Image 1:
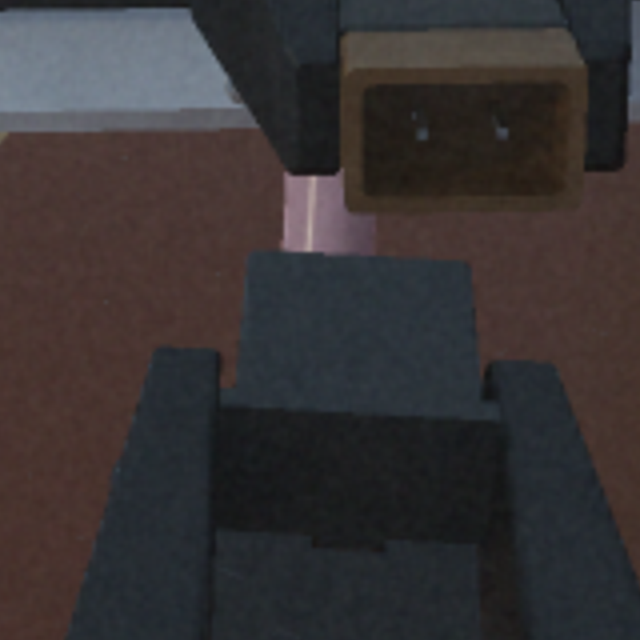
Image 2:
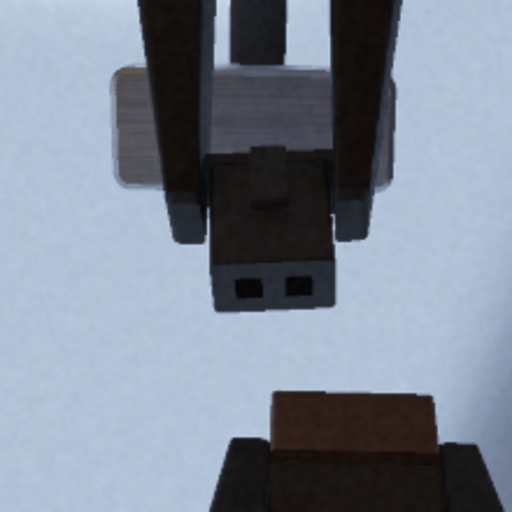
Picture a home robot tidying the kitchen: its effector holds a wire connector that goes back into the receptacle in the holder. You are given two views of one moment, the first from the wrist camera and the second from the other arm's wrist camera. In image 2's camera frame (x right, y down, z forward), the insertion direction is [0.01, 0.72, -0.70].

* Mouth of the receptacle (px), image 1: (465, 140)
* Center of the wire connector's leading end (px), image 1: (355, 308)
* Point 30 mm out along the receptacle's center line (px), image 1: (506, 305)
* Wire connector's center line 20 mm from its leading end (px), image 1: (354, 476)
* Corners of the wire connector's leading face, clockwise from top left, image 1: (247, 246), (472, 259), (461, 367), (242, 355)
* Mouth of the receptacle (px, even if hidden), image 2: (350, 429)
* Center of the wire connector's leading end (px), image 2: (273, 287)
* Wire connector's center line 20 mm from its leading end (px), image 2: (269, 179)
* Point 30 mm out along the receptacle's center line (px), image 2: (343, 267)
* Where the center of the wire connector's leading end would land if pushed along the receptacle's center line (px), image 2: (271, 396)
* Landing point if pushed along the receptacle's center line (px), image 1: (345, 202)

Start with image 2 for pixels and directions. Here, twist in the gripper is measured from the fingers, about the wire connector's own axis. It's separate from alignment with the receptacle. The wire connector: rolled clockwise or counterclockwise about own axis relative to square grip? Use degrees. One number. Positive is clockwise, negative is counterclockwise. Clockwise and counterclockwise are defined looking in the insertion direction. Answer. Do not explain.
-0.1

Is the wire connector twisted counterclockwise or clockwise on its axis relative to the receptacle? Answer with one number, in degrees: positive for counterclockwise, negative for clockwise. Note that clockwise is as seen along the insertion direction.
-3.6

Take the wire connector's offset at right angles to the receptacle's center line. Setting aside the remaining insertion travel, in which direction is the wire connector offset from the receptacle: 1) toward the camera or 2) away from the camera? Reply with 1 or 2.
1

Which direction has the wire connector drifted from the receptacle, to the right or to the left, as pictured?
It has drifted to the left.

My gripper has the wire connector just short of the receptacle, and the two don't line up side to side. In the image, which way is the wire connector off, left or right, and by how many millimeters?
Left, 9 mm

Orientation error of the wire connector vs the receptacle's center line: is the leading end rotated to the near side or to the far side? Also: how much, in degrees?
Far side, 6.0 degrees

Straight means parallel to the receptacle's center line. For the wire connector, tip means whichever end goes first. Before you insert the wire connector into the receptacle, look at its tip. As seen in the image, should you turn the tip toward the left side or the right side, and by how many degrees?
The left side, 2.2 degrees

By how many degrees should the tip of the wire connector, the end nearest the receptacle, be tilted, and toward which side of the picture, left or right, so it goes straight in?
2.2° to the left
